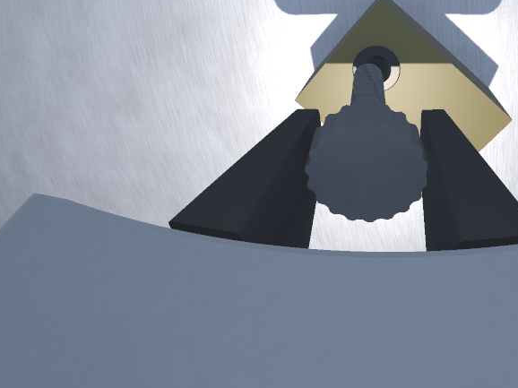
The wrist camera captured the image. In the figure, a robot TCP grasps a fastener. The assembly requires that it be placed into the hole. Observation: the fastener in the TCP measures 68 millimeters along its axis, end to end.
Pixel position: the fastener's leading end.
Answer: [368, 76]
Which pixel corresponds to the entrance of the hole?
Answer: [376, 70]
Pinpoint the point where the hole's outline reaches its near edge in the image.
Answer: [378, 55]
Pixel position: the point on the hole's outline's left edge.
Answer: [361, 67]
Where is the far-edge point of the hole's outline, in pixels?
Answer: [374, 83]
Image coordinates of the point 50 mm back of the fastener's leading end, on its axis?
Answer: [367, 138]
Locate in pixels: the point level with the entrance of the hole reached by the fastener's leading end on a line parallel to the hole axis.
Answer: [369, 71]
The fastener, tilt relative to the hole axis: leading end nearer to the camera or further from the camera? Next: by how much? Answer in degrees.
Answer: nearer, 1°
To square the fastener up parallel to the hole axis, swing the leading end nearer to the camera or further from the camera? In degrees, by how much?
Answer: further, 1°
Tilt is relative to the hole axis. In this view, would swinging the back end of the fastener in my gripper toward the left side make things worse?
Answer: No
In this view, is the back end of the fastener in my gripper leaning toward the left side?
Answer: No
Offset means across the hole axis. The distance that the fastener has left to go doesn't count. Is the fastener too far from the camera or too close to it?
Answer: Too far from the camera, by 1.1 mm.
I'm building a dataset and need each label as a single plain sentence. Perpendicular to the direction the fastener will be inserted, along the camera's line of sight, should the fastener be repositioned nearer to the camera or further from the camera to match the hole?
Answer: It should be repositioned nearer to the camera.
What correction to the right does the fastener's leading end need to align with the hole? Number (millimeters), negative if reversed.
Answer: 2.7
